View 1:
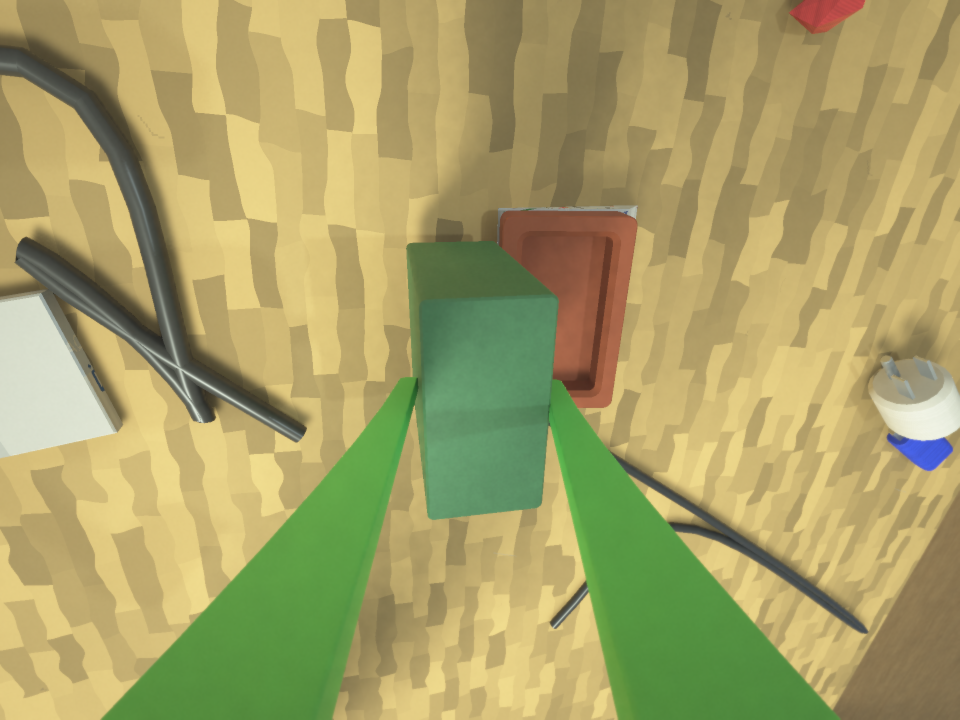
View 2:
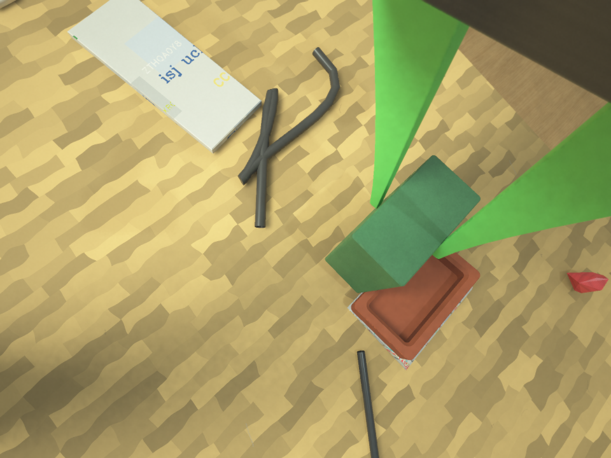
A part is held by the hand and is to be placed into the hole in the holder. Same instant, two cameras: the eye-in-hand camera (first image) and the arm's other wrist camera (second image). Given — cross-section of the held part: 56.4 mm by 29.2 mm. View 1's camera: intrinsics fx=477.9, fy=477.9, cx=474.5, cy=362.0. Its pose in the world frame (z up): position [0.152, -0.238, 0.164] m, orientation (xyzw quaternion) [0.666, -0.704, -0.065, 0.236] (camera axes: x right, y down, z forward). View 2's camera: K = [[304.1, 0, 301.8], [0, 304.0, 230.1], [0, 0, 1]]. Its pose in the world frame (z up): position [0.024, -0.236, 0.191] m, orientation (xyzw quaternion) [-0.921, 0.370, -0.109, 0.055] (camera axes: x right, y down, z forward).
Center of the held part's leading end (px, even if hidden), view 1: (452, 324)
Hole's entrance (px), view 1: (562, 320)
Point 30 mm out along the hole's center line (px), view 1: (581, 355)
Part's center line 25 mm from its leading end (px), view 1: (463, 353)
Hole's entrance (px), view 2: (418, 289)
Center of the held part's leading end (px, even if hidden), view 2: (371, 245)
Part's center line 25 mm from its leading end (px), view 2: (386, 236)
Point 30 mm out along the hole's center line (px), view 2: (440, 280)
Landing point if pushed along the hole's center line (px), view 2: (370, 246)
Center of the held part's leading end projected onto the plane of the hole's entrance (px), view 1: (452, 321)
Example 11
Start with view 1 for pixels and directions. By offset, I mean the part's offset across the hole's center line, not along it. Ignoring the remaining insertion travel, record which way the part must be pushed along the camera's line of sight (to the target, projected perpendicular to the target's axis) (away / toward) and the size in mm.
Away, 10.6 mm
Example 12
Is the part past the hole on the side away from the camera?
No
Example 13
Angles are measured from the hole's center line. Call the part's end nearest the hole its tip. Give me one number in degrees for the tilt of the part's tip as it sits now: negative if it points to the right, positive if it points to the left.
+8°
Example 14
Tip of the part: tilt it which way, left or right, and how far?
8° to the right
